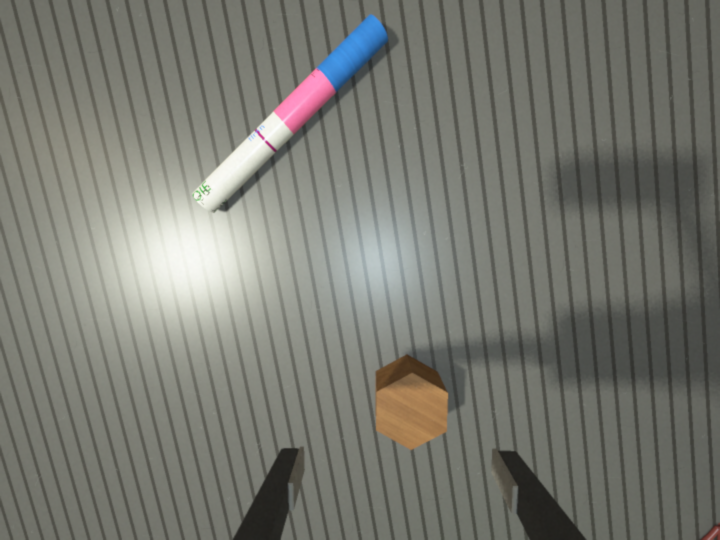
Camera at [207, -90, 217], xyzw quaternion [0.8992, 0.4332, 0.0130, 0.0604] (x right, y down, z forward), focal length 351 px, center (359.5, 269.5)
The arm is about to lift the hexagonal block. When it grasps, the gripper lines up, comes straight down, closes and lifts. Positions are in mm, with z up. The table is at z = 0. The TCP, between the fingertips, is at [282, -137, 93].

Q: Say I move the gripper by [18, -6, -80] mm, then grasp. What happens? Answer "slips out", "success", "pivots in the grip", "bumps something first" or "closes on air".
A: success

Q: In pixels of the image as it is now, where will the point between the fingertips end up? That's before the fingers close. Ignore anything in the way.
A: [397, 401]

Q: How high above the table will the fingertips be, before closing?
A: 13 mm

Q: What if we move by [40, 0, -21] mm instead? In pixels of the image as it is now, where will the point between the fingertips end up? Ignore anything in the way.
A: [448, 493]

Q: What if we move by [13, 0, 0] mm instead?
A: [417, 483]

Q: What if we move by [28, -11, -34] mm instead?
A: [410, 468]

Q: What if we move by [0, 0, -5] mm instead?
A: [396, 451]
